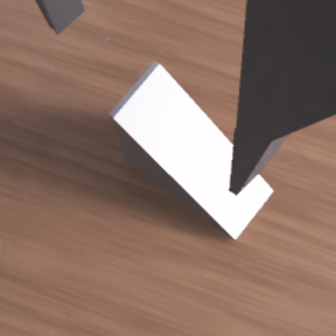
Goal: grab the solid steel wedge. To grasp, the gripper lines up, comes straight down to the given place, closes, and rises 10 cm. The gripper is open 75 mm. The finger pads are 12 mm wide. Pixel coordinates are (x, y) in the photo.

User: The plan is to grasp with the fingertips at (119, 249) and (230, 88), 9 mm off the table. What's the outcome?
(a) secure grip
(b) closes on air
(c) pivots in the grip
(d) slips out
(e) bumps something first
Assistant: a
